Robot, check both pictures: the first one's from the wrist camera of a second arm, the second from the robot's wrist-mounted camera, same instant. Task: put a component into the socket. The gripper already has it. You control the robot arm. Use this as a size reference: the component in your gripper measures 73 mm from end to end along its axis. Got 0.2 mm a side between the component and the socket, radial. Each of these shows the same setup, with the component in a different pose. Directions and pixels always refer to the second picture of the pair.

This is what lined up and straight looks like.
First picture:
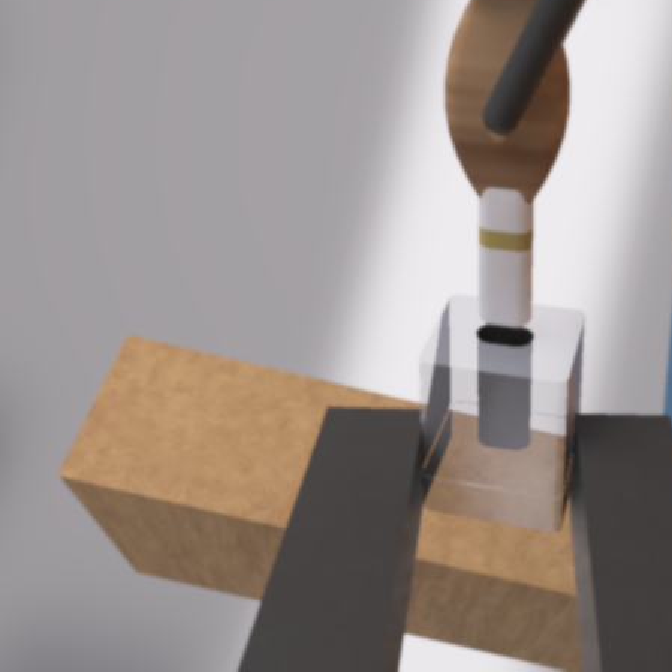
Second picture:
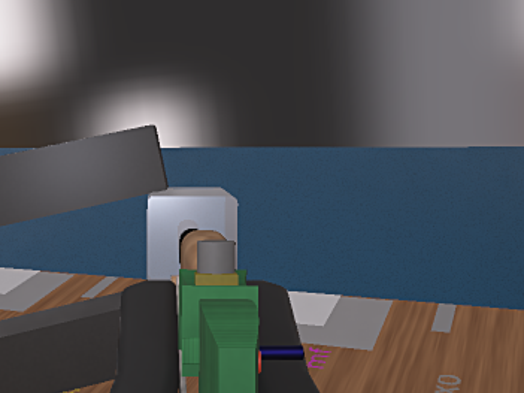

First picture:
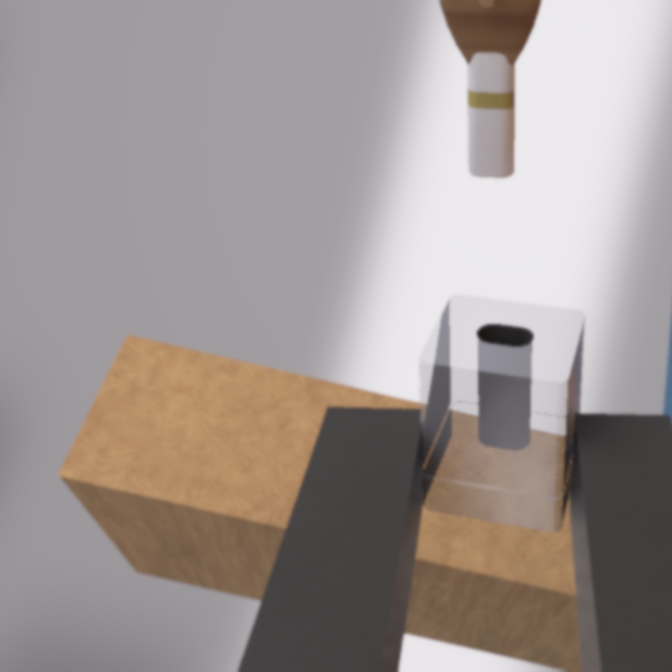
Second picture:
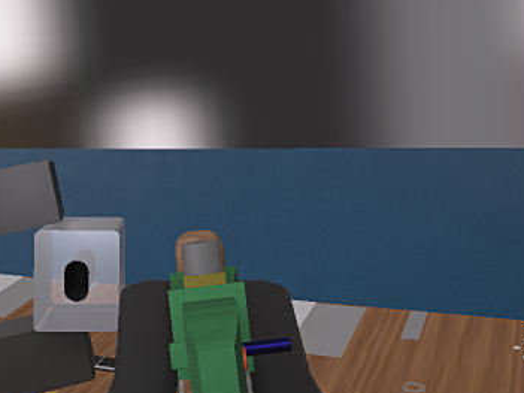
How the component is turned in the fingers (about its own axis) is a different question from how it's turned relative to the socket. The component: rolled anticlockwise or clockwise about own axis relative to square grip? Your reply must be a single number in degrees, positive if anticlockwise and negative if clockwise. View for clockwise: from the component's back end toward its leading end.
7
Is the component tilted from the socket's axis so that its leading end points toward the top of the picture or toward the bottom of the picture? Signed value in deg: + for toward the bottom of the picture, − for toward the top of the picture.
0
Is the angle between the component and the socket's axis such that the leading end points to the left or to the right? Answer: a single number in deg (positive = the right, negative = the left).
1
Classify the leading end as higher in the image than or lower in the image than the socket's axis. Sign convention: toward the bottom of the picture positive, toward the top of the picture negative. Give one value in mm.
-7.4

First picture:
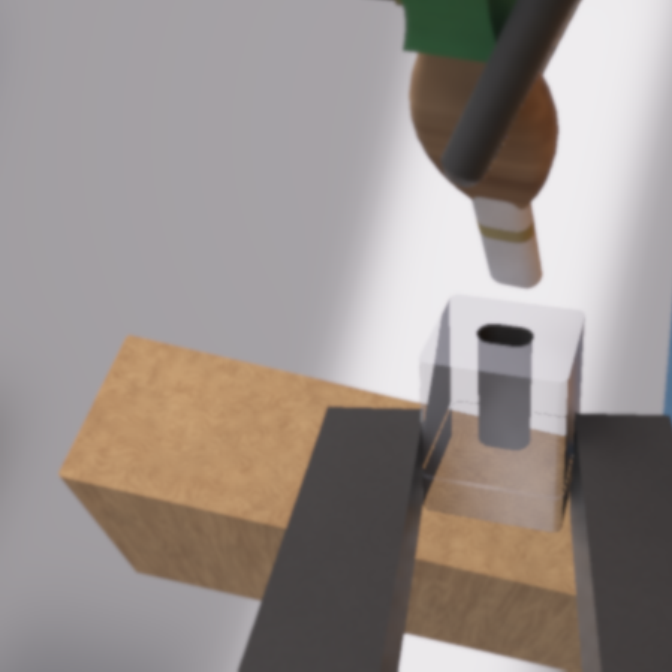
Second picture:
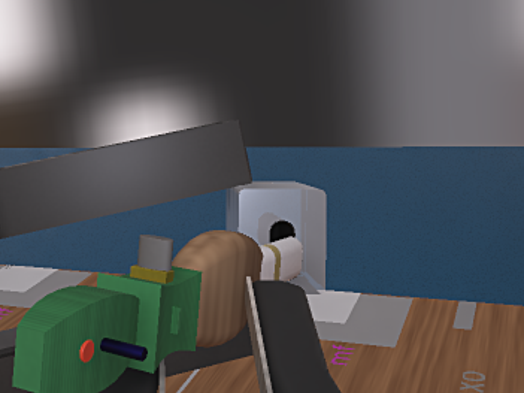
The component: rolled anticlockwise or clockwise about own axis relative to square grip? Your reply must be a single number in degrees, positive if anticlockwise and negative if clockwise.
-5
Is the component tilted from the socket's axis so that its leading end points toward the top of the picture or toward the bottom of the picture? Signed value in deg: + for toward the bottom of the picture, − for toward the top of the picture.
1
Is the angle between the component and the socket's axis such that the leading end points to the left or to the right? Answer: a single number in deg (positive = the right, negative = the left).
29
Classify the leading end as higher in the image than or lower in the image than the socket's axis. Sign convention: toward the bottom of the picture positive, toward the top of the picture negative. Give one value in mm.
1.4

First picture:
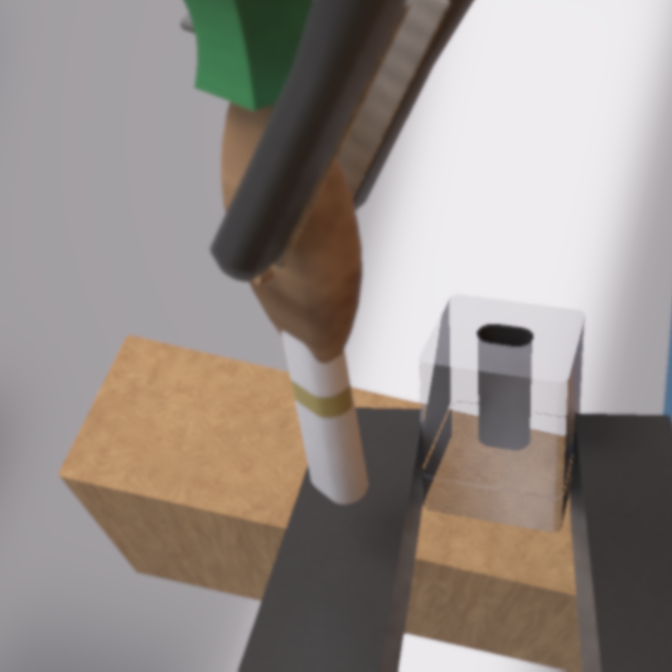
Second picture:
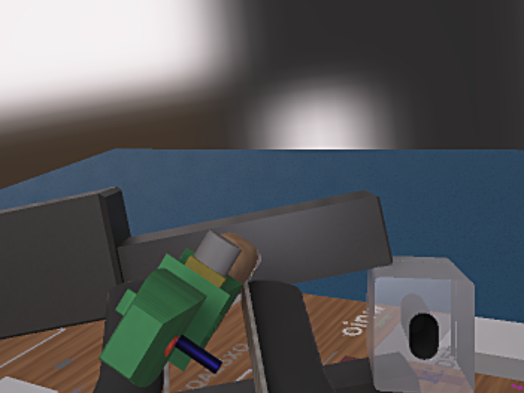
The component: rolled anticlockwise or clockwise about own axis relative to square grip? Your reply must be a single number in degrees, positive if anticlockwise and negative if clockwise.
-31
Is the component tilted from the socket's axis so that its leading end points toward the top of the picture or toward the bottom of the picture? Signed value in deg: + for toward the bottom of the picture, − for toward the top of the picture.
4
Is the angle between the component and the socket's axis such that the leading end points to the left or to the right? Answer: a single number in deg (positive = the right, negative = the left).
2
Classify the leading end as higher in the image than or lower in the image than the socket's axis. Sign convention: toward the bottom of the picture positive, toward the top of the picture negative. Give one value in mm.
-11.2

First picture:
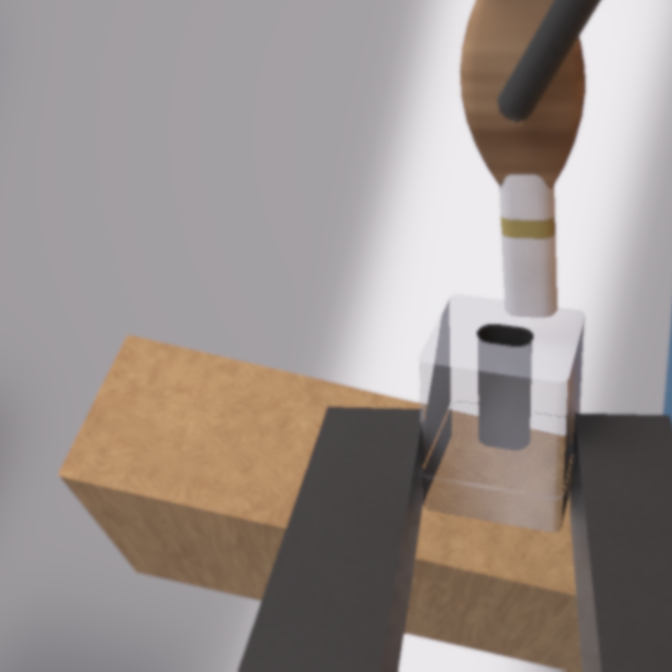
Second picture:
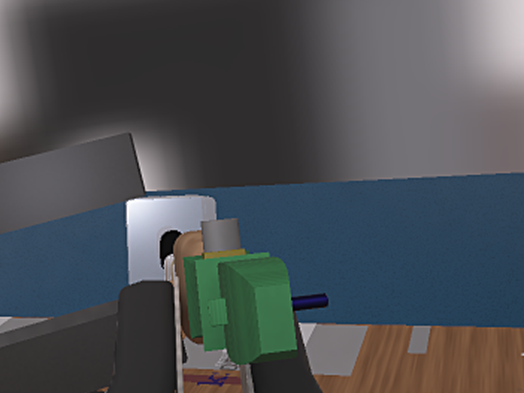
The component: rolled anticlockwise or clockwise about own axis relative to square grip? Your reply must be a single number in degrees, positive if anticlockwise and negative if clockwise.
6
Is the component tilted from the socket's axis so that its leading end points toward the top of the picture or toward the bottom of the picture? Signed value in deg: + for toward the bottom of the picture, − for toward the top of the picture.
4
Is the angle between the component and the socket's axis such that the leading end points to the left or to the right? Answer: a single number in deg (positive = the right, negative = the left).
-3
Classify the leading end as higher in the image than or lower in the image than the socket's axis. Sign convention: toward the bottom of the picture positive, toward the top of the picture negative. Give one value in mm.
3.5
